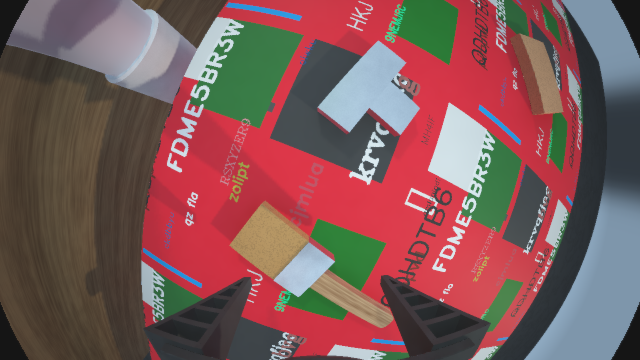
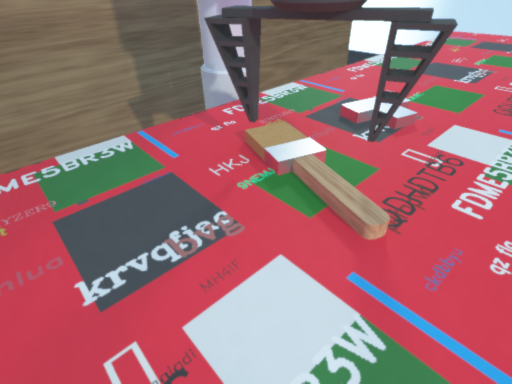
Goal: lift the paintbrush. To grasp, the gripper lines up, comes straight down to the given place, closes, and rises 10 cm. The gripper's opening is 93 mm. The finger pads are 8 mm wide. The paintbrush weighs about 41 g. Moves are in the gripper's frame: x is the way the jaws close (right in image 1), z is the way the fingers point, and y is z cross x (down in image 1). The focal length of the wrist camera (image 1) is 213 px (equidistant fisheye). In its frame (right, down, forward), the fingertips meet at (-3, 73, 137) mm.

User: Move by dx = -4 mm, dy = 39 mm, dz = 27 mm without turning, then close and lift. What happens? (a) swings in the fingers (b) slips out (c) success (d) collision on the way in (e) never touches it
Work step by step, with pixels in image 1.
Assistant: Open fingertips: (261, 300) and (363, 300)
Their height above the table: 5 mm
Way in: a finger hits the paintbrush at (367, 301).
Answer: d
